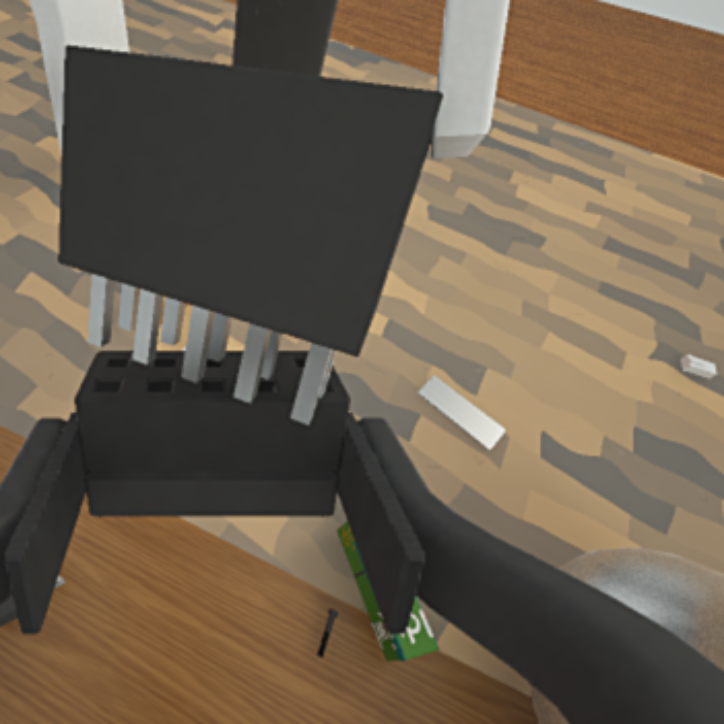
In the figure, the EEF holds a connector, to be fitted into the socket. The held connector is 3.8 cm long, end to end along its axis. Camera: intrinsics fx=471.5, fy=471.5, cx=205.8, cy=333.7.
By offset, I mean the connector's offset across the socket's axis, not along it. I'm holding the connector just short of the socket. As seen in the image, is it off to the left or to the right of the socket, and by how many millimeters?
To the left, 1 mm

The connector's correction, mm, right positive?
1 mm

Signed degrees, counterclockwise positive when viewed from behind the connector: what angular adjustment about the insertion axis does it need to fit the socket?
+25

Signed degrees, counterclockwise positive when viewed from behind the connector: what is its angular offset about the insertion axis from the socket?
-25

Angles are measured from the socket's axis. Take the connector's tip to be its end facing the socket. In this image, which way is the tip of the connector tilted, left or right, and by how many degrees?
Left, 9 degrees

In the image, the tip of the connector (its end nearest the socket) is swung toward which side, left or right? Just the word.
left

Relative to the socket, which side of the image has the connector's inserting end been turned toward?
Left

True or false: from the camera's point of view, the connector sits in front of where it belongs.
True

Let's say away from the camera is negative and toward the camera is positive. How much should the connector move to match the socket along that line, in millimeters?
-5 mm

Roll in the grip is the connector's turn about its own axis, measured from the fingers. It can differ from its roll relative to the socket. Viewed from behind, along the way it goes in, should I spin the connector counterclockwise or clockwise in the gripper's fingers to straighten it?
clockwise

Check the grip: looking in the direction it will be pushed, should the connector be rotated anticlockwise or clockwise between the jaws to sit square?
It should be rotated clockwise between the jaws.

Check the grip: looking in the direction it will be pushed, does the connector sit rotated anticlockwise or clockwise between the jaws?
It sits rotated anticlockwise between the jaws.
